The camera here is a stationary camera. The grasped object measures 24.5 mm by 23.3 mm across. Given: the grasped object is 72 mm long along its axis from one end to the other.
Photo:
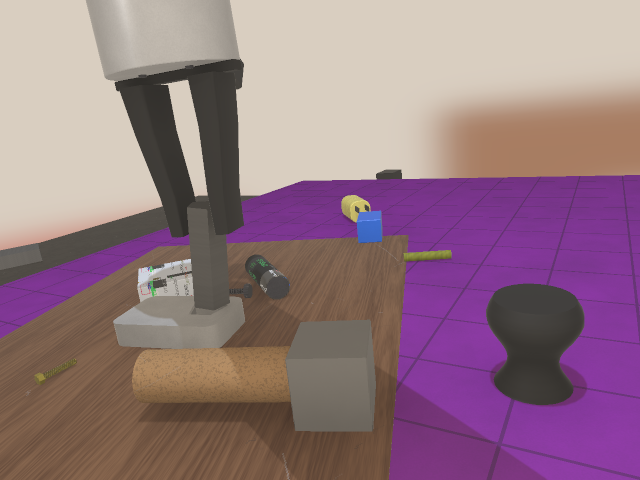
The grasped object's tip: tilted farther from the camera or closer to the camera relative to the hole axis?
farther
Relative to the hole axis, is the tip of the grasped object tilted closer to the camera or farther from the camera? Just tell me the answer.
farther
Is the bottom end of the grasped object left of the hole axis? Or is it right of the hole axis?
right
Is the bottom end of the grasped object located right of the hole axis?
yes
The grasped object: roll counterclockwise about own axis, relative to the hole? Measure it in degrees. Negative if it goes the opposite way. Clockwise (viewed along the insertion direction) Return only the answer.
-2
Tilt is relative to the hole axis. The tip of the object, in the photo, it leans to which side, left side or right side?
left
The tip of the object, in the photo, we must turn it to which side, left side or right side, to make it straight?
right
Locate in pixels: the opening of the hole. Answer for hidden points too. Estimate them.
[207, 307]
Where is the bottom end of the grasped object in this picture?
[211, 302]
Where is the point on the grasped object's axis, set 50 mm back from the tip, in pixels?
[207, 236]
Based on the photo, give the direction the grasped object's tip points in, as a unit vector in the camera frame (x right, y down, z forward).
[-0.01, 0.95, 0.31]
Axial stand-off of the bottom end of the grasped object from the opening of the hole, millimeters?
3 mm
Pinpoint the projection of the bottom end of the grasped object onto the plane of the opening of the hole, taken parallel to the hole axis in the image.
[212, 307]
